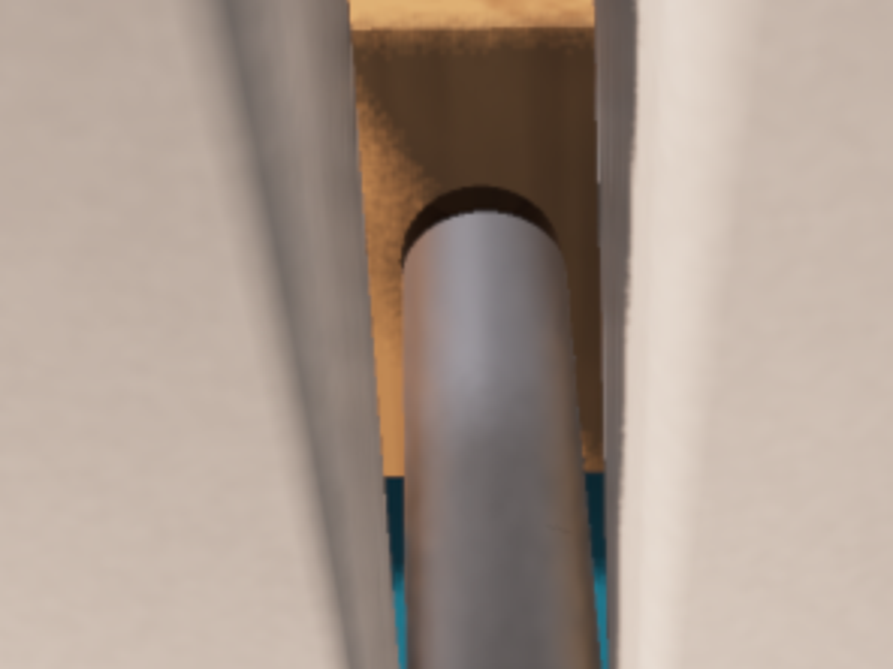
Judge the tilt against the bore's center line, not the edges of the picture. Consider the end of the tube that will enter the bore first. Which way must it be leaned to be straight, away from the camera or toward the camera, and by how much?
Away from the camera, 11°
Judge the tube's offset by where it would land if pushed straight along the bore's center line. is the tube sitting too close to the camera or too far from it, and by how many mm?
too close to the camera, 4 mm
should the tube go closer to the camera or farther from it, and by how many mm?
farther from the camera, 4 mm
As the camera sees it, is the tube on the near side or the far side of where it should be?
the near side
